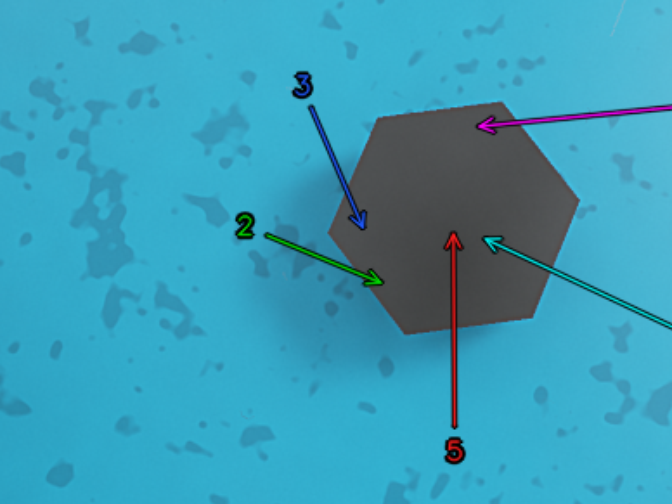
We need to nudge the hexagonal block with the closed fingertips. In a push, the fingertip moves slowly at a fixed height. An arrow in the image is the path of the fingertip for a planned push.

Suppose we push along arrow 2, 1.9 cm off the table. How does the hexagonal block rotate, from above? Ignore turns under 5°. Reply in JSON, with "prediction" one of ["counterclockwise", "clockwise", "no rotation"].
{"prediction": "counterclockwise"}
